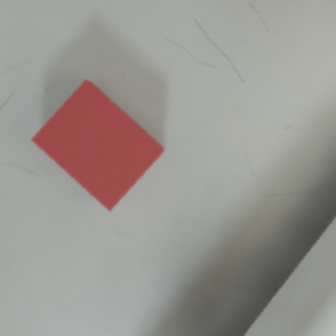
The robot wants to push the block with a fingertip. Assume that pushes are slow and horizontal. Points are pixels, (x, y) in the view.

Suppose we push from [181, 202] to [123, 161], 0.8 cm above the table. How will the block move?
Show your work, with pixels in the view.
In the view, it goes mostly left.
The center of mass is at [100, 143].
The push's line passes through the center of mass.
Pushing left, through the center of mass, slides it with almost no turn.
Answer: It slides along with almost no turn.
